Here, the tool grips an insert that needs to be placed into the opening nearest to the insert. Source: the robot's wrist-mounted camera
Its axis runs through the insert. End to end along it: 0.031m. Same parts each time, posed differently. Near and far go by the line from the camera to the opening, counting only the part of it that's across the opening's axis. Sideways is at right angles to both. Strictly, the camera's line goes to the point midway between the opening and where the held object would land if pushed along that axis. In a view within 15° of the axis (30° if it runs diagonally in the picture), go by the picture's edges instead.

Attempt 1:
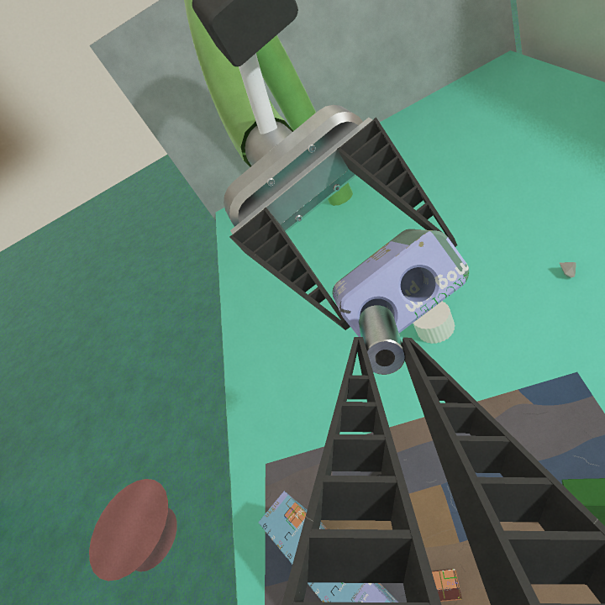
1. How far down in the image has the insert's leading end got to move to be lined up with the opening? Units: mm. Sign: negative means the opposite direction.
0

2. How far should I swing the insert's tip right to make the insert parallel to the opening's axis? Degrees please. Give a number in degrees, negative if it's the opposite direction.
-3.4

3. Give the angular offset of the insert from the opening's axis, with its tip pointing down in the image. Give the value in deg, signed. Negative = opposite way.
-13.8

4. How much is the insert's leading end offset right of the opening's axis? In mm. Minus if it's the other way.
-2
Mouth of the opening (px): (377, 316)
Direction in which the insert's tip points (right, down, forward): [0.05, -0.41, 0.91]

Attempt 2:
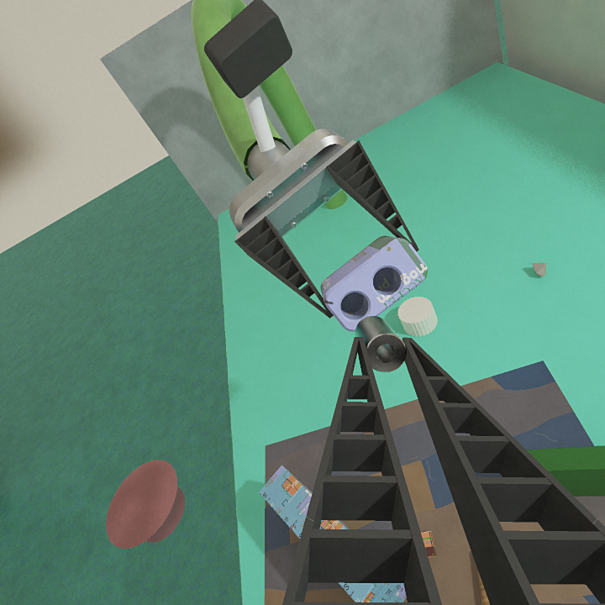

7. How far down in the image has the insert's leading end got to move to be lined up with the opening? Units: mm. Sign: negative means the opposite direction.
0

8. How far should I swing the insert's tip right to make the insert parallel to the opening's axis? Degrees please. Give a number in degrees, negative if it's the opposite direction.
0.0

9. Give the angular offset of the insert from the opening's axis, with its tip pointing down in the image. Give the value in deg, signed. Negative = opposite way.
0.0

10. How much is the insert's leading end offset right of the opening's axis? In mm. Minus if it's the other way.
0
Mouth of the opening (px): (354, 306)
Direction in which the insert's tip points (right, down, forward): [-0.01, -0.18, 0.98]

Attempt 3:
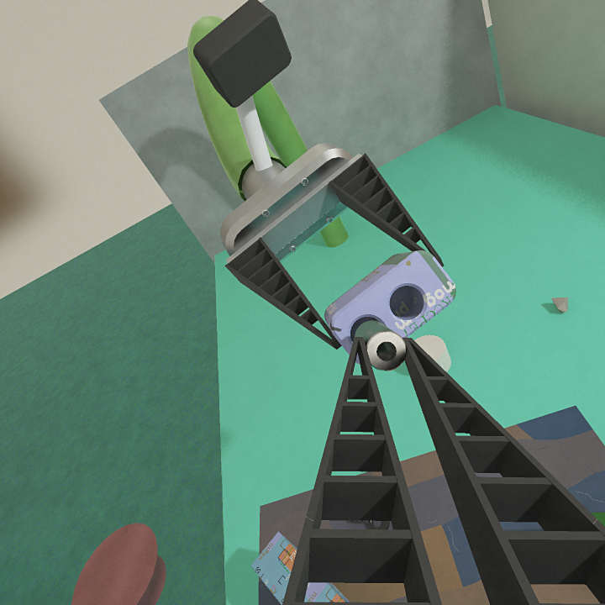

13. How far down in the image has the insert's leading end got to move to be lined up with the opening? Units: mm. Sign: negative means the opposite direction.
0

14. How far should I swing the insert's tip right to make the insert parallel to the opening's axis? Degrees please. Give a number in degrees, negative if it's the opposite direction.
+0.3

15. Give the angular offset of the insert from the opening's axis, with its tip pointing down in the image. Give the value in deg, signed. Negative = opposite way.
-0.4

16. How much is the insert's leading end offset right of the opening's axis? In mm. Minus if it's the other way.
0
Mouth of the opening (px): (367, 334)
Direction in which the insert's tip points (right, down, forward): [-0.02, -0.08, 1.00]

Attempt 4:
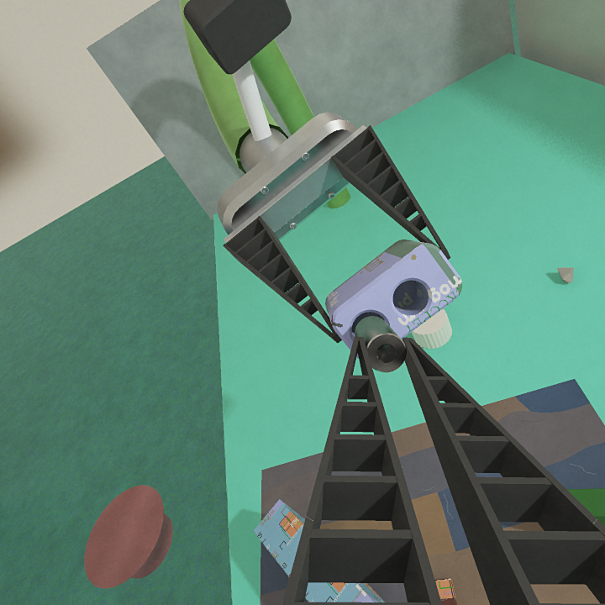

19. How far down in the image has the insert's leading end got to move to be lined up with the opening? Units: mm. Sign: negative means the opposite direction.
0

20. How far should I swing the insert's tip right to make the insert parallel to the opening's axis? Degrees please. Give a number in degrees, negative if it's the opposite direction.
+0.3

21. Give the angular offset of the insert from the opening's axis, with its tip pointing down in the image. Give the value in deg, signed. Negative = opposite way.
+0.3

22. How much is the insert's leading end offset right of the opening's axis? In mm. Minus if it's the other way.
0
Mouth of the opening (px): (369, 329)
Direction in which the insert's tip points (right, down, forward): [-0.02, -0.18, 0.98]

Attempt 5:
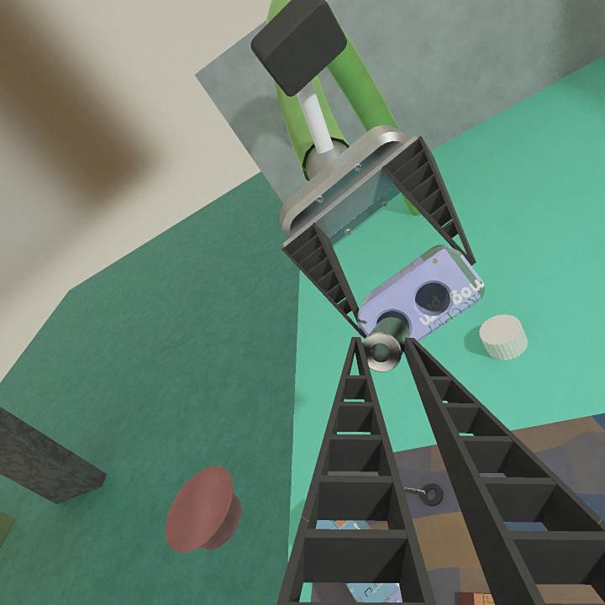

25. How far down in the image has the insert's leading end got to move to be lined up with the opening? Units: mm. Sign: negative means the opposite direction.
+2

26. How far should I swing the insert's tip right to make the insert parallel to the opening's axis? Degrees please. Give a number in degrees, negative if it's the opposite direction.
-7.3

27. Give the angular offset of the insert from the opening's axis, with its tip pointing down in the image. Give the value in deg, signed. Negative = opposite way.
+0.2

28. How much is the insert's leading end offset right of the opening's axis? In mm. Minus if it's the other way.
0
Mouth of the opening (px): (392, 327)
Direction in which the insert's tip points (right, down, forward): [0.33, -0.15, 0.93]

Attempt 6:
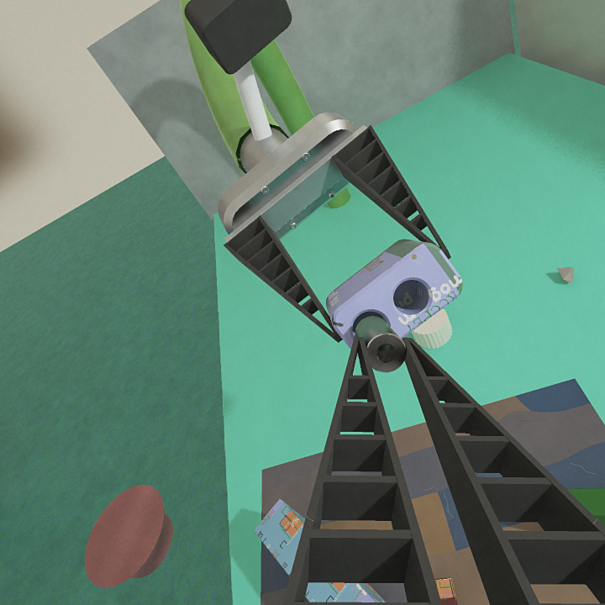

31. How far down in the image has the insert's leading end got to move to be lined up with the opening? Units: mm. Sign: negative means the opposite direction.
0

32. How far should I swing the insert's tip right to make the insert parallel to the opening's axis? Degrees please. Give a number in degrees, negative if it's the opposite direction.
0.0

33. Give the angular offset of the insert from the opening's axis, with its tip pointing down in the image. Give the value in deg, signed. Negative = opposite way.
+0.3

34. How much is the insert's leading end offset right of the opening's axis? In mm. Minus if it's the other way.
0
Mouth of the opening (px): (370, 329)
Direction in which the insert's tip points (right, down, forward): [-0.01, -0.18, 0.98]

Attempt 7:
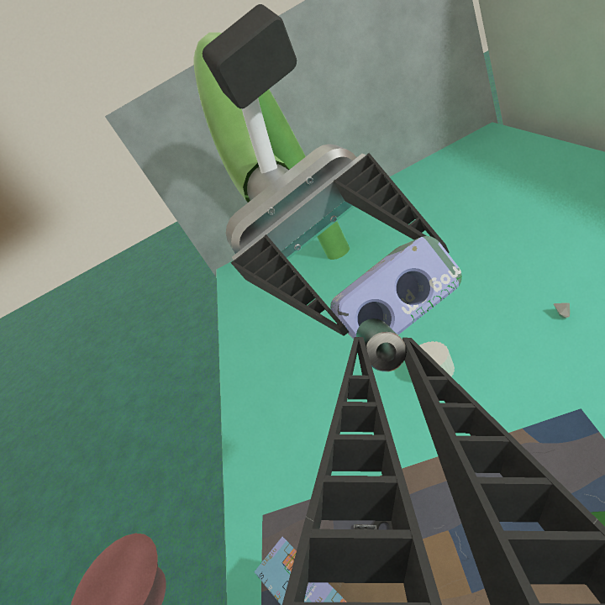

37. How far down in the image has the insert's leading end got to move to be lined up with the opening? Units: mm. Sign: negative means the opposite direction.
-7

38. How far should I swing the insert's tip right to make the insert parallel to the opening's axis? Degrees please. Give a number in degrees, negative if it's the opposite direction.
-1.3

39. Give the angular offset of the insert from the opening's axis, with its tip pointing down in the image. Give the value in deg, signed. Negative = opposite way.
-5.5

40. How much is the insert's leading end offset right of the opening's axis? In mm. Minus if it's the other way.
-3
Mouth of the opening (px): (374, 318)
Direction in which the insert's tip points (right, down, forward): [0.01, -0.13, 0.99]

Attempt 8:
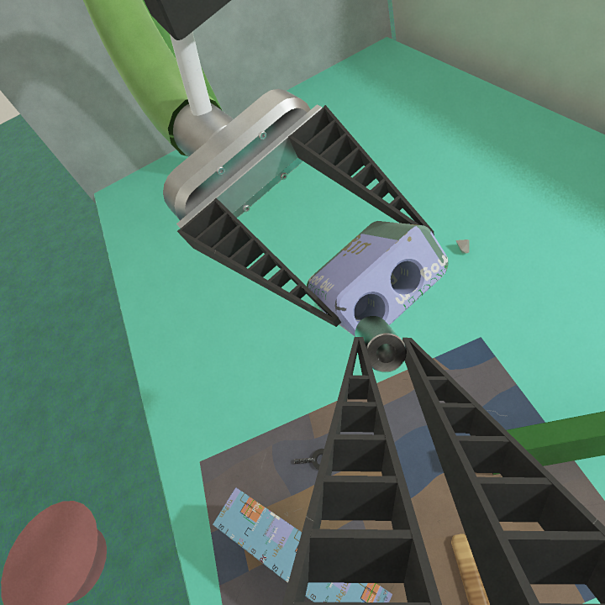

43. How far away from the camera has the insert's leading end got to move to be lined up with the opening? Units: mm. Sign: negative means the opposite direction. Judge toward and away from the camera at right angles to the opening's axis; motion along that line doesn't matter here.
+1

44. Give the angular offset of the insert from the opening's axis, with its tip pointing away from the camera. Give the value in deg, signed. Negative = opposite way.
+15.5

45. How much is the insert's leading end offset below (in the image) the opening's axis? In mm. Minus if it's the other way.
+8
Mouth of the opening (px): (371, 311)
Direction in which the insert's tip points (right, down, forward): [-0.01, -0.18, 0.98]
